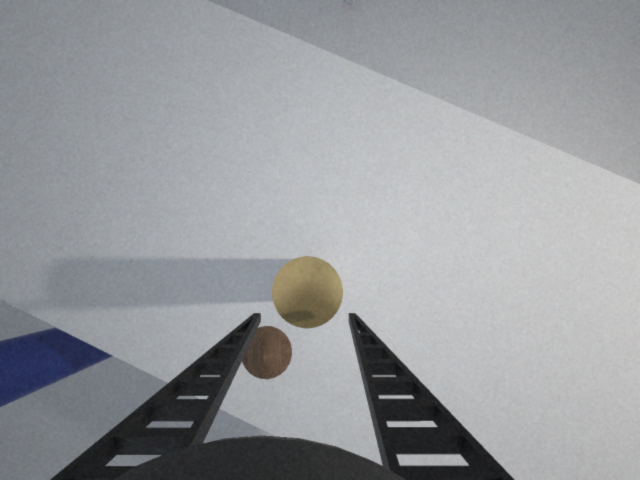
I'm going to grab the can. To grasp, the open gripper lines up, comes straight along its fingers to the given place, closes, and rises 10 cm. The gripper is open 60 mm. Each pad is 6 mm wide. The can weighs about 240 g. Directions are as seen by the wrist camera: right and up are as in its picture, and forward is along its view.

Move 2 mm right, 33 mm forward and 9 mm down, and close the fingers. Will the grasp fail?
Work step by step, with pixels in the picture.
Open fingertips: (273, 314) and (345, 314)
Their height above the table: 113 mm
Way in: clear.
The fingers overlap it by 22 mm from their tips.
They meet a corner or a slope.
That's too steep for friction to hold.
Answer: Yes

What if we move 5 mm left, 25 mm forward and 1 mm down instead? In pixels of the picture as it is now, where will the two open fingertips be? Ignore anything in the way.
(262, 308) and (338, 308)

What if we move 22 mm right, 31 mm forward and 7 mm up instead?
(297, 296) and (370, 296)
